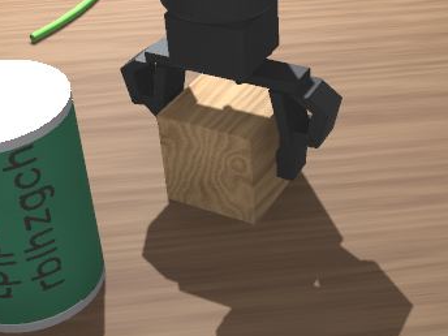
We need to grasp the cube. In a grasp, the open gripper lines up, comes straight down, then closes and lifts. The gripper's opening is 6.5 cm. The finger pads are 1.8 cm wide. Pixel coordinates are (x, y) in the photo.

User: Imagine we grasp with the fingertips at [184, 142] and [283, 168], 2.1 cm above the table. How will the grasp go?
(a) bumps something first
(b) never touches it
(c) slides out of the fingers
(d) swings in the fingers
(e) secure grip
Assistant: e
